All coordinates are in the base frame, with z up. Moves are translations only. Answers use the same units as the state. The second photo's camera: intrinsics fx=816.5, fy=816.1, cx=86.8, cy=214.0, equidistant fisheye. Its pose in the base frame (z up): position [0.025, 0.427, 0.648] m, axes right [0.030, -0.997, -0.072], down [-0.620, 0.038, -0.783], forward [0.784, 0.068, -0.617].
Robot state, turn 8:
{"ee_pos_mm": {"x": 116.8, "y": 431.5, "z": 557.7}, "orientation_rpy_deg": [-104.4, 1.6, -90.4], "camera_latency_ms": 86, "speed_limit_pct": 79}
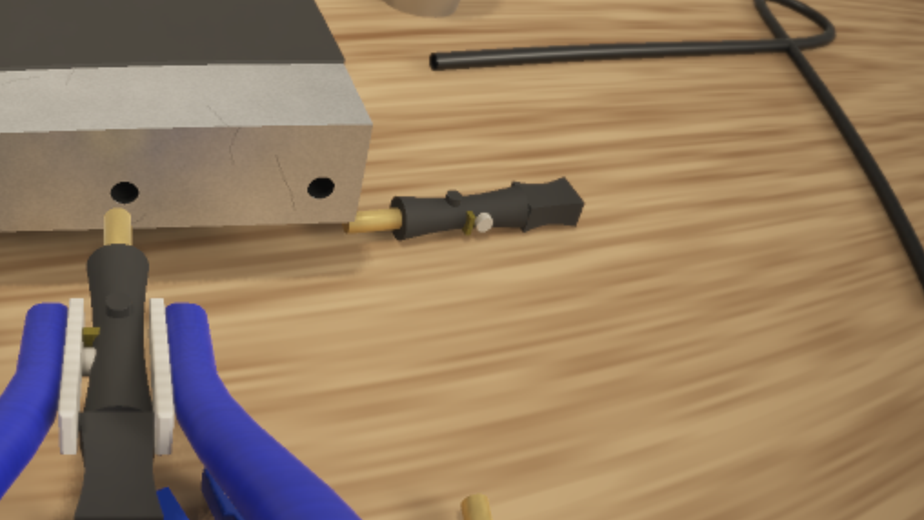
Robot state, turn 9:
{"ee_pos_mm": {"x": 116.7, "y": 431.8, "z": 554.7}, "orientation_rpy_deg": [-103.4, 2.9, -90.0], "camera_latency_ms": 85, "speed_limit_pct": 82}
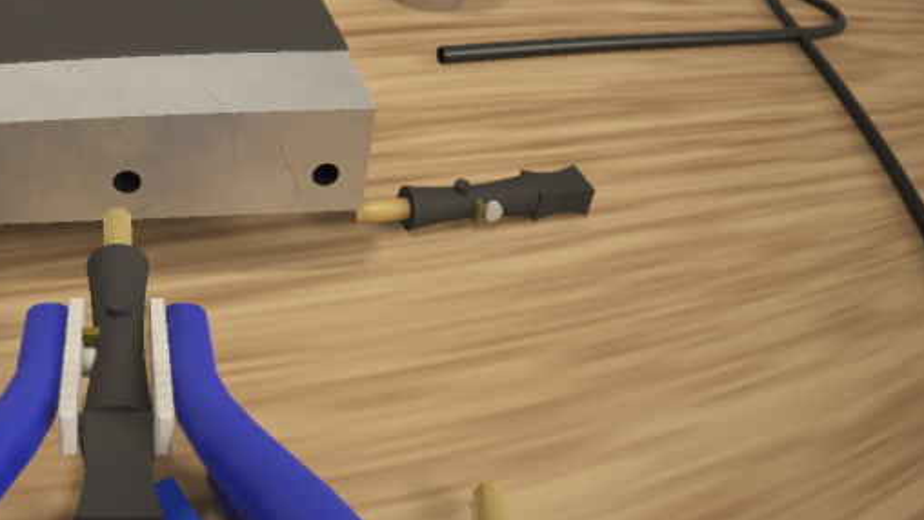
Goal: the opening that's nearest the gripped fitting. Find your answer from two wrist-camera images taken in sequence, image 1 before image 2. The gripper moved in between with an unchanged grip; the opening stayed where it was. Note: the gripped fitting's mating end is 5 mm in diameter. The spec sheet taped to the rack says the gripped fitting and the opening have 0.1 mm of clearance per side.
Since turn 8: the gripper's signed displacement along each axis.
{"x": -0.1, "y": 0.3, "z": -3.0}
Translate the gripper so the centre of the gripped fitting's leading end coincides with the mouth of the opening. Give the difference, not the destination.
{"x": 10.8, "y": -1.8, "z": 0.0}
